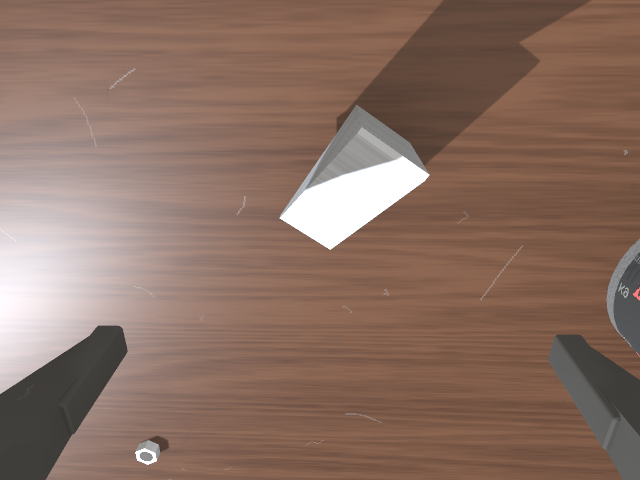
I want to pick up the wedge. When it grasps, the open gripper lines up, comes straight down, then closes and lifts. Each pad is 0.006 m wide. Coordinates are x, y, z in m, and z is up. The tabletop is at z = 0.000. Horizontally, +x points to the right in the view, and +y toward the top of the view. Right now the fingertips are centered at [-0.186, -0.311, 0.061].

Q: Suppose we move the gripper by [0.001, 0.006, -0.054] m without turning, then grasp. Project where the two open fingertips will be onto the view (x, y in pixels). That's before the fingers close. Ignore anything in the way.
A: [188, 233] and [492, 237]

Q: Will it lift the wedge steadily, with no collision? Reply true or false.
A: false
